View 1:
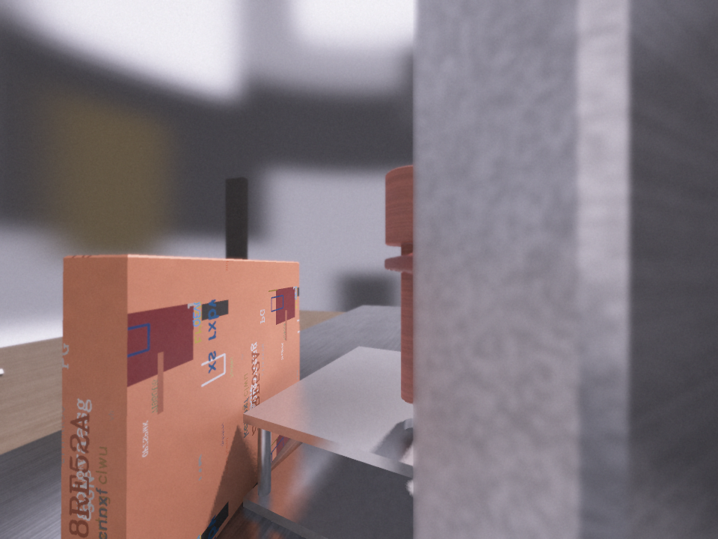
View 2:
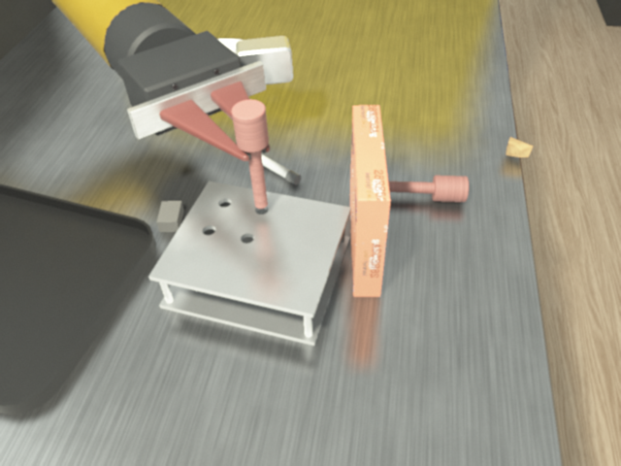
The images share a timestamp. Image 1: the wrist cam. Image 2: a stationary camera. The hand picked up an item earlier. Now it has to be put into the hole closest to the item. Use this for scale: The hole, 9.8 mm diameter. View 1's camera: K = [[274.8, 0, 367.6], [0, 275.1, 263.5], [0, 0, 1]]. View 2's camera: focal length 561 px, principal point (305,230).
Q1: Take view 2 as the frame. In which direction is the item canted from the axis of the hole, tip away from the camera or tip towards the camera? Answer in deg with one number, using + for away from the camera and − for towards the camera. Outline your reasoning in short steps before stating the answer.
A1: If it were straight, the item would be seen about 47° from end-on
It's seen about 46° from end-on
Its back end leans 47 - 46 = 1° towards the camera, so its tip points away from the camera
Answer: 1
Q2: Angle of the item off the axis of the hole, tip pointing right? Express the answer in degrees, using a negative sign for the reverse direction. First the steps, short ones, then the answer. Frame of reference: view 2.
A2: Tip at (261,204)
50 mm back along its center line: (254,150)
If it were straight, that would be at (254,150)
The difference has a component of 0.7 px left
At about 1.5 px/mm, that's 0.7 / 1.5 = 0.5 mm
Its back end leans asin(0.5 / 50) = 1° that way, so its tip points right
Answer: 1
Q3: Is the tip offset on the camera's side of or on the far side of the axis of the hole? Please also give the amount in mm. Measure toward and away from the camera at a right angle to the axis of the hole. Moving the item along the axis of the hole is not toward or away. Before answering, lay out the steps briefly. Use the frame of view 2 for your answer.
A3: View 2: tip at (261,204), hole at (261,210)
View 1: tip at (413,399), hole at (415,425)
Let g be the gap along the axis, d the offset away from view 2's camera, and s the offset to the right in view 2
s ≈ 0.3 mm
In view 2 it looks 3.9 mm out along the axis: 0.72 g + 0.69 d = 3.9
In view 1 it looks 8.4 mm out along the axis: 0.87 g - 0.48 d - 0.08 s = 8.4
Solving: g = 8.1 mm, d = -2.8 mm
Answer: Camera's side, 2.8 mm
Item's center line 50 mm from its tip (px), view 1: (413,263)
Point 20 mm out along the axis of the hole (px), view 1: (415,369)
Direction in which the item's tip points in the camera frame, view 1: [0.00, 1.00, -0.02]
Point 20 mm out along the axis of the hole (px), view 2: (259,190)
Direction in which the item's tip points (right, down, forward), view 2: [0.04, 0.69, 0.73]
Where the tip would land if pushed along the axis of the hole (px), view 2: (262,212)
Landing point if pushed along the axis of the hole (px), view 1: (413,421)
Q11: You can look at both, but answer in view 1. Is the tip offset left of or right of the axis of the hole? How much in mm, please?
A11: Left, 0.7 mm
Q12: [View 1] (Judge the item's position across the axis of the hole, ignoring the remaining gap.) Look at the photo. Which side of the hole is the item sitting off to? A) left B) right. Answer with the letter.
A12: A
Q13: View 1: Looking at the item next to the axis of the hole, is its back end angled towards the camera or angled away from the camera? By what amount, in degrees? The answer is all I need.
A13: 0°
